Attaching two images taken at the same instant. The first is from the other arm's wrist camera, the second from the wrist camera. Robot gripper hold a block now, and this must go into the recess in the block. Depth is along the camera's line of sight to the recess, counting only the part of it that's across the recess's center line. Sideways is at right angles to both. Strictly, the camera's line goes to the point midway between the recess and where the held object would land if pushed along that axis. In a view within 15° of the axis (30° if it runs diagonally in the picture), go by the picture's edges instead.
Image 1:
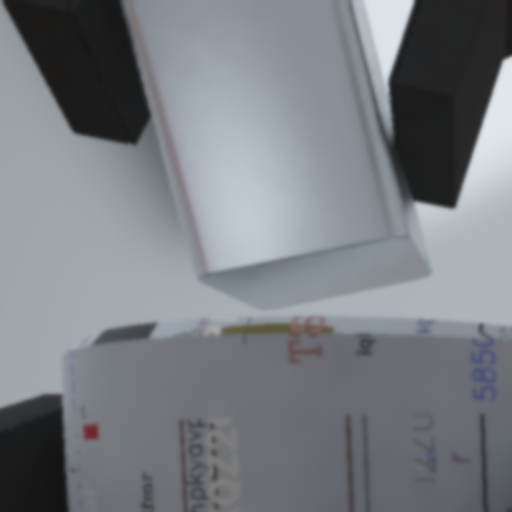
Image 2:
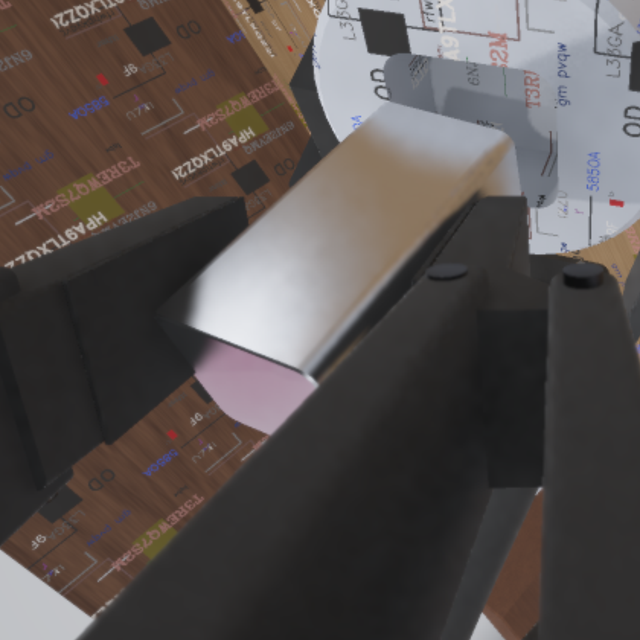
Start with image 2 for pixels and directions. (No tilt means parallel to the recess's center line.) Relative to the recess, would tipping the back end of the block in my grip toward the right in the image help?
Yes

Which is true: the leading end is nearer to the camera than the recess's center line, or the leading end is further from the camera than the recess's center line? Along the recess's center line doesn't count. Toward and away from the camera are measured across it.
further

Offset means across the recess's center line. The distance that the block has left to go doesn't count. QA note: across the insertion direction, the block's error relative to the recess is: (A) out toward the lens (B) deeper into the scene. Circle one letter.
B

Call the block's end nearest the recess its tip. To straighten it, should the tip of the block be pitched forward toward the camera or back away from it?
The tip should be pitched back away from the camera.

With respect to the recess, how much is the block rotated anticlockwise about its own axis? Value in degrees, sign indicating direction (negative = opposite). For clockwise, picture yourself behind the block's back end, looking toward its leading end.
+2

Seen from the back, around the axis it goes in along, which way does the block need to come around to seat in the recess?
Clockwise
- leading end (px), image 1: (328, 278)
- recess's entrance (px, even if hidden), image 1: (335, 351)
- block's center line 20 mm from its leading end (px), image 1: (294, 147)
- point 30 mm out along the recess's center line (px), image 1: (327, 156)
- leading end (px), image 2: (457, 174)
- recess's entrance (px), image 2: (475, 136)
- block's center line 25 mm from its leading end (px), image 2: (385, 258)
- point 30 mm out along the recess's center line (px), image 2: (422, 233)
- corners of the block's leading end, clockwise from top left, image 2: (379, 97), (514, 132), (528, 244), (411, 209)
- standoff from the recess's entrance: 11.1 mm
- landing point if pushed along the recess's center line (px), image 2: (475, 142)
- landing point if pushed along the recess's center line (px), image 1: (331, 350)
